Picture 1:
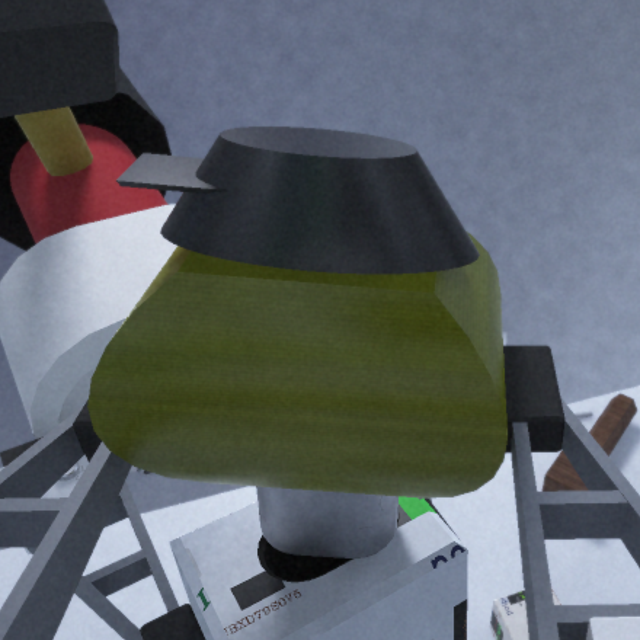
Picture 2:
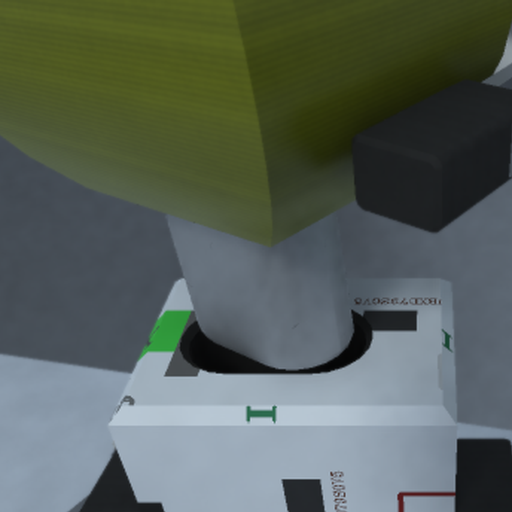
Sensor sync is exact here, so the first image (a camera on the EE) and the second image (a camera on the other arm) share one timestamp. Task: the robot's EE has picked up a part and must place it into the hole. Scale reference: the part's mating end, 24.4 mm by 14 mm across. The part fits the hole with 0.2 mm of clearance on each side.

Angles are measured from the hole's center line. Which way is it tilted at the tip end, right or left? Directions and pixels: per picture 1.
left
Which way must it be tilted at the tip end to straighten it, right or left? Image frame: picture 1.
right
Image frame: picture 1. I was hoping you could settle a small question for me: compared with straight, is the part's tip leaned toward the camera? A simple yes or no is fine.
No
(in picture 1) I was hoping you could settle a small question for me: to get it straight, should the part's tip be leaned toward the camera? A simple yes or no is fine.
Yes
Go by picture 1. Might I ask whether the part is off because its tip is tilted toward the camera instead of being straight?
No
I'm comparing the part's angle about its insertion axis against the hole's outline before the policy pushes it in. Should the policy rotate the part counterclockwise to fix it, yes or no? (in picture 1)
Yes.
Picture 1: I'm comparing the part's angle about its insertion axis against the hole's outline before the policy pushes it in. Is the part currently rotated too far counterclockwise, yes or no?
No.
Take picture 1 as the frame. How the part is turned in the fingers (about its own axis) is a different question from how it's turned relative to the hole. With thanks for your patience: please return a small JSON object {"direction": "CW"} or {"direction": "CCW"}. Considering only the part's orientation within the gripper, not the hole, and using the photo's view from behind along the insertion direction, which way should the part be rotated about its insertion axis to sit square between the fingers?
{"direction": "CCW"}
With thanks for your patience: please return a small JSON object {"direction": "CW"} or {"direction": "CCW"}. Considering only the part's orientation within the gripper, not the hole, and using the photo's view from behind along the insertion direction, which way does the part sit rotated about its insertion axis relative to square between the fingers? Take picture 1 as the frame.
{"direction": "CW"}
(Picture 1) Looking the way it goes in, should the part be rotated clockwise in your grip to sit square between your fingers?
No
